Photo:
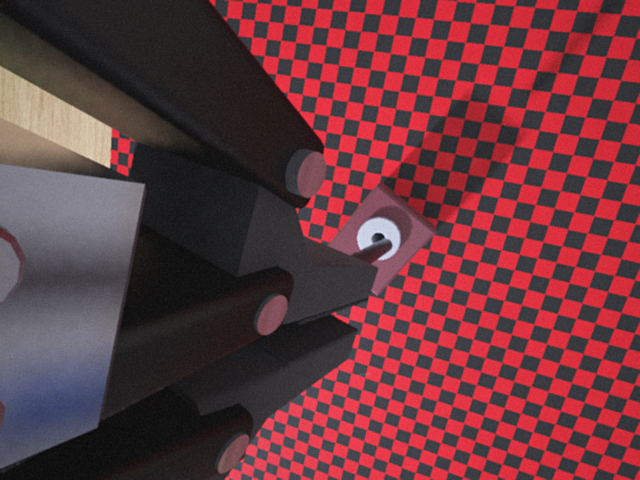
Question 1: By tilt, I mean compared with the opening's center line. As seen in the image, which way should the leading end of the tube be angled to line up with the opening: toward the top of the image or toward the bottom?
top
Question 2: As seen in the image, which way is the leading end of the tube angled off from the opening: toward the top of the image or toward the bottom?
bottom
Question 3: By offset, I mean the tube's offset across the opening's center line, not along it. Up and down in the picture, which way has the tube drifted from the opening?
Down
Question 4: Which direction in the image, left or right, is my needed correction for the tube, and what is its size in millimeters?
Left, 4.1 mm
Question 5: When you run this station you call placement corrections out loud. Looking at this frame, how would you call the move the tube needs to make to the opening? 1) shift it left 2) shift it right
1
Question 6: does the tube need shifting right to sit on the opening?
no
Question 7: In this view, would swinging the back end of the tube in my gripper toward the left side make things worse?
Yes
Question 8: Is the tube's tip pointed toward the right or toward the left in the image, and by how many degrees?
Toward the right, 6.9°
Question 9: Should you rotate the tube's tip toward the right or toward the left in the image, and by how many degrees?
Toward the left, 6.9°
